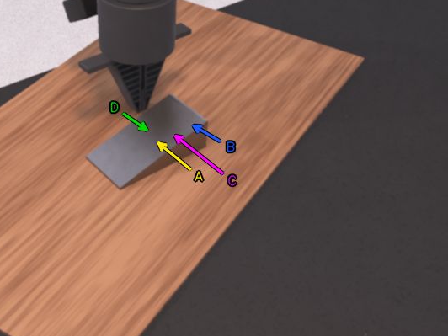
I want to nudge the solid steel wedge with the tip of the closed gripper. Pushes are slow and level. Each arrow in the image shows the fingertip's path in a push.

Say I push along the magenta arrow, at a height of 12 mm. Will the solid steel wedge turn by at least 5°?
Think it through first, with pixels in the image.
The push goes from [222, 173] to [175, 136].
In the image, it goes mostly left.
The center of mass is at [158, 138].
The push's line passes above the center of mass.
Pushing left, above the center of mass, turns it counterclockwise.
Answer: Yes.
